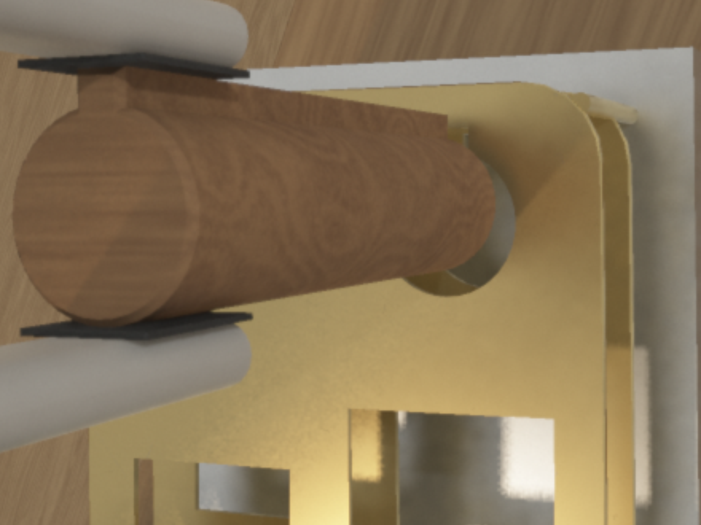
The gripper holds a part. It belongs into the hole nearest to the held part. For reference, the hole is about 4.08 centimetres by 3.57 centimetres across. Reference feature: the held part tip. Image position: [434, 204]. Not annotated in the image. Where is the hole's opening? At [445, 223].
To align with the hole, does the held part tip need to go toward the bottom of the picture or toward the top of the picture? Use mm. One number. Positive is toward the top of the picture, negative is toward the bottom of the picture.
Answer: -4.6
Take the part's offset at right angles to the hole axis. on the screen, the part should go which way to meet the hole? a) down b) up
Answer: a
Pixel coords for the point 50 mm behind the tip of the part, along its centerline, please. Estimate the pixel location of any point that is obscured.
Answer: [334, 207]
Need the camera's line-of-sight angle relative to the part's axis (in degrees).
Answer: 23°
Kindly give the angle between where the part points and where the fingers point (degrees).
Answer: 0°
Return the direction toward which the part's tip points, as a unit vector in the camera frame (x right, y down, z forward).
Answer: [0.32, 0.00, 0.95]
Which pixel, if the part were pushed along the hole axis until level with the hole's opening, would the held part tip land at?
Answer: [446, 203]
